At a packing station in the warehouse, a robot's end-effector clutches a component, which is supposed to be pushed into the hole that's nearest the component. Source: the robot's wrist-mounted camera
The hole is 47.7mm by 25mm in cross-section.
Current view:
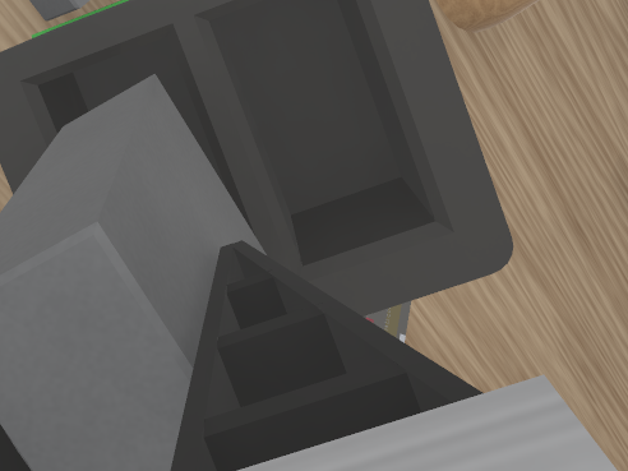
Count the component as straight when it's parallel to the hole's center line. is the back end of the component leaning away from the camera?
yes

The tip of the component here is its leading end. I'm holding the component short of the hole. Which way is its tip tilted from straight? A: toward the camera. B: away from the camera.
A

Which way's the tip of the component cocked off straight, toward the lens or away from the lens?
Toward

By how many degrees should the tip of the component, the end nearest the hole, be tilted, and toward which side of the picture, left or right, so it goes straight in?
2° to the right

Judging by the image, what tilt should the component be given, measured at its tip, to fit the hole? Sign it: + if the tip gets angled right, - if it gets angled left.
2°

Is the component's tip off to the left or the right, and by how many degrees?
The left, 2°

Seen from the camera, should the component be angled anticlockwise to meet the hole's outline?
No

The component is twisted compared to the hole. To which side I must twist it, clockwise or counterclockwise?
Clockwise

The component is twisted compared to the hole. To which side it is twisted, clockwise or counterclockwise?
Counterclockwise

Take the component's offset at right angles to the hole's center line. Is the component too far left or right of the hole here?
right

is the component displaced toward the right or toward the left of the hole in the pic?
toward the right

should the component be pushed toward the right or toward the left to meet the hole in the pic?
toward the left

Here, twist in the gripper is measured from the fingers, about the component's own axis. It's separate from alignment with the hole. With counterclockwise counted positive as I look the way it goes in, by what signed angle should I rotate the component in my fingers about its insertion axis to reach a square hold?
-10°

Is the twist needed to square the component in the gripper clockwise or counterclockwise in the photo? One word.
clockwise
